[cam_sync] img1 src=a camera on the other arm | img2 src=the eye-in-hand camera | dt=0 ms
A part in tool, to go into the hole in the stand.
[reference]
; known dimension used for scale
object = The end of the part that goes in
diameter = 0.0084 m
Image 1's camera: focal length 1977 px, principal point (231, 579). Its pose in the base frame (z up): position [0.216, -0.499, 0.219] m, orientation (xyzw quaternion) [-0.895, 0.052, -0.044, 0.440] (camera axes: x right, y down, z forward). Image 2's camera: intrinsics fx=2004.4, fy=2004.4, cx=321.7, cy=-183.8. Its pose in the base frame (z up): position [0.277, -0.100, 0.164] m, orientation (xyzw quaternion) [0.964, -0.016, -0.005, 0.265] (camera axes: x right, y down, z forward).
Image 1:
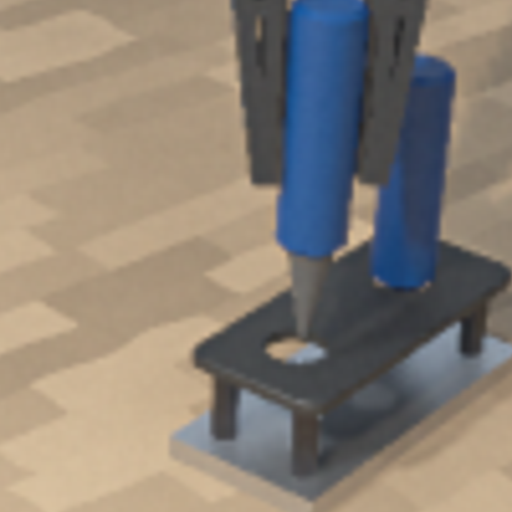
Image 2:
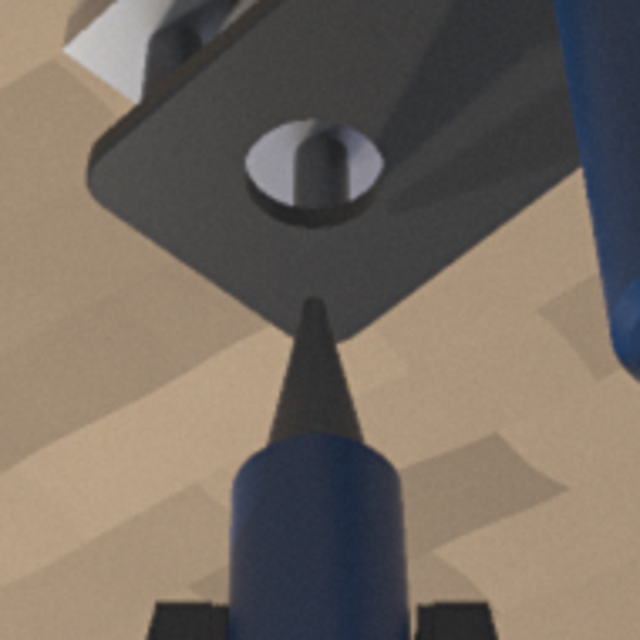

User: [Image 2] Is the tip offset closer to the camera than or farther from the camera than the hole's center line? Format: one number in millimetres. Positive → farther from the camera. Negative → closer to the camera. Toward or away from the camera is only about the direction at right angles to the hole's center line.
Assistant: 7.5

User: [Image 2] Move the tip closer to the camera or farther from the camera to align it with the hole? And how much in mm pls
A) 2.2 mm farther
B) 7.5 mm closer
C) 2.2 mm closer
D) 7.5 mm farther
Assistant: B

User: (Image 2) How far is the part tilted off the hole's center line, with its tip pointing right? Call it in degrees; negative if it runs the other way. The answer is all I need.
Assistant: -1

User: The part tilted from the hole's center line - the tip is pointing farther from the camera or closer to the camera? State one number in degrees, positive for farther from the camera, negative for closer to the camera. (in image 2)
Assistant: 0

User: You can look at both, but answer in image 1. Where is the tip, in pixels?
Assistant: (303, 335)

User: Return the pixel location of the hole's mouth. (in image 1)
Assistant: (295, 345)

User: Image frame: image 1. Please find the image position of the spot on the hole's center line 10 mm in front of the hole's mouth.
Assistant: (299, 295)

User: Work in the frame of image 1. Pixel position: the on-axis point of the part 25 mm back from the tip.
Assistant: (314, 201)

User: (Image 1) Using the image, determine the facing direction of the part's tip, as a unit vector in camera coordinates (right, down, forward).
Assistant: [-0.05, 0.79, 0.61]

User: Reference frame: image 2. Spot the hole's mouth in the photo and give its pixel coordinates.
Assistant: (314, 175)

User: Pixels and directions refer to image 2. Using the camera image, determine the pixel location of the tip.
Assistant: (313, 304)

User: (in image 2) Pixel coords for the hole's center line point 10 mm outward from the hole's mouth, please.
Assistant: (313, 264)

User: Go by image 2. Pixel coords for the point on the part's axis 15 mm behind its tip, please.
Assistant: (316, 455)

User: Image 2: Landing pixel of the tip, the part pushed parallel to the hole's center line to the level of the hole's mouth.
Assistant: (314, 246)

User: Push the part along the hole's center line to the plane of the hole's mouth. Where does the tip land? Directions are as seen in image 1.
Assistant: (301, 368)

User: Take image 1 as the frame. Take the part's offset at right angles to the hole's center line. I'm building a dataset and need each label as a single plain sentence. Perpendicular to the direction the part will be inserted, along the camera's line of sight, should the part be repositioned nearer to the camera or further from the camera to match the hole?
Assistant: It should be repositioned further from the camera.
